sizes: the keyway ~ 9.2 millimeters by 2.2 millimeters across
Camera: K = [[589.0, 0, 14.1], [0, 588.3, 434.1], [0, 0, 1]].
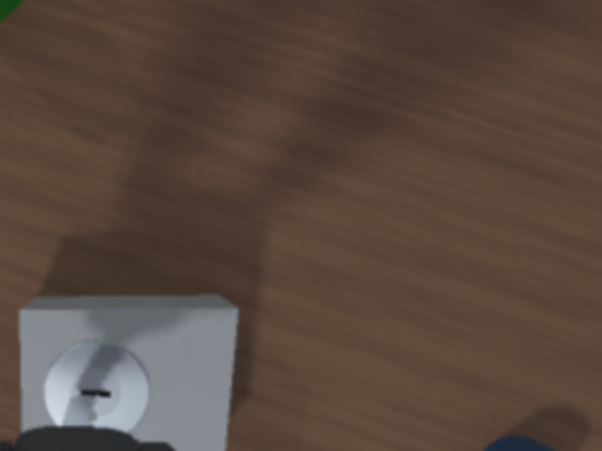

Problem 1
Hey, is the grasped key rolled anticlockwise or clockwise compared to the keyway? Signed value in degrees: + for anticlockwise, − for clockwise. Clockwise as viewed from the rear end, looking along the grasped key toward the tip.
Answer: 0.0
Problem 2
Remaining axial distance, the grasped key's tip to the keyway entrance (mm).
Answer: Unclear at this size: probably 0 to 17 mm. A closer look would settle it.
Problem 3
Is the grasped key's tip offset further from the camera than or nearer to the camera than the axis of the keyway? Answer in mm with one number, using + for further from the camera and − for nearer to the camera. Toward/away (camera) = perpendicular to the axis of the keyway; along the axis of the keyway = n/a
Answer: 1
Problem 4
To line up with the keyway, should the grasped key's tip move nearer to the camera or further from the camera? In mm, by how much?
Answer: Nearer, 1 mm
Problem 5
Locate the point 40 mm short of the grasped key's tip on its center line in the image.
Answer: [75, 442]
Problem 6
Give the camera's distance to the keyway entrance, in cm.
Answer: 17.8 cm
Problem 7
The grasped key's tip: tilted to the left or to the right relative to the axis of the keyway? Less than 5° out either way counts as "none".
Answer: none
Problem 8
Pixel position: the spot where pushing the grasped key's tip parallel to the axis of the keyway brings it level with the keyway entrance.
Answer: [86, 396]
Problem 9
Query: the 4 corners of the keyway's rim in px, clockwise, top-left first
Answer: [80, 389], [111, 390], [111, 397], [80, 396]
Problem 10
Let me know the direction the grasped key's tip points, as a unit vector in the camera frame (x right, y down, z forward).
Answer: [0.17, -0.32, 0.93]
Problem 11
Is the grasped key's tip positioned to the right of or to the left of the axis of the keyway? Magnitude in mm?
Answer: Left, 3 mm
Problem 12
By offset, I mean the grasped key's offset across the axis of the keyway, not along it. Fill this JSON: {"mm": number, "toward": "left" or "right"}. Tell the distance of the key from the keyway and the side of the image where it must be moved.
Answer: {"mm": 3, "toward": "right"}
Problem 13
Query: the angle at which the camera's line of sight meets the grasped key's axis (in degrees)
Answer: 15.6°
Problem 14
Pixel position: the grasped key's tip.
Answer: [85, 398]
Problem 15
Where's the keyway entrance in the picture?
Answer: [95, 393]
